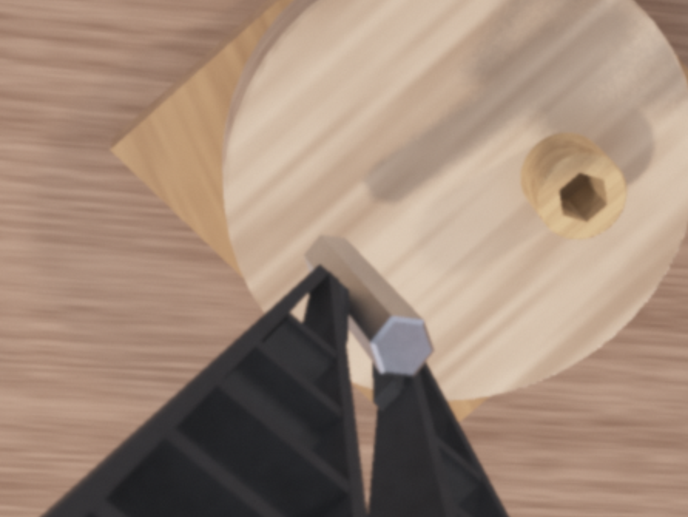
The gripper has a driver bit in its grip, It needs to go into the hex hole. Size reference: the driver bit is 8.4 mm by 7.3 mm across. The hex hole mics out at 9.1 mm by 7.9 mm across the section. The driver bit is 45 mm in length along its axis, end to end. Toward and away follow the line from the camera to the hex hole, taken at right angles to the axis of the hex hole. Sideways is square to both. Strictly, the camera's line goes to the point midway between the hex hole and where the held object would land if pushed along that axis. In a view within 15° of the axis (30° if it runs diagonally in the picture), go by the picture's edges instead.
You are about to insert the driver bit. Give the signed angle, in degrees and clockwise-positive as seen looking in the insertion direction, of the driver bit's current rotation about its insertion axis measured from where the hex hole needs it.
-6°
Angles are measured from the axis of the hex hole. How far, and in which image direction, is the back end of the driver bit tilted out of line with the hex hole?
9° to the right
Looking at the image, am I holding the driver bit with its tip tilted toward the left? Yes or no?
Yes
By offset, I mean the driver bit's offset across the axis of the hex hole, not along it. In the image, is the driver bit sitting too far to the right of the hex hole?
No
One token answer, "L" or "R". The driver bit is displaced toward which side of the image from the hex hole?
L
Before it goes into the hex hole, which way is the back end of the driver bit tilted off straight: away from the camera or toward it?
The back end is tilted 6° toward the camera.
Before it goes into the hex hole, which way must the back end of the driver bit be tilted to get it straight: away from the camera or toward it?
The back end must be tilted 6° away from the camera.
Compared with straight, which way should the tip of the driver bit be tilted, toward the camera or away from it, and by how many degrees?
Toward the camera, 6°
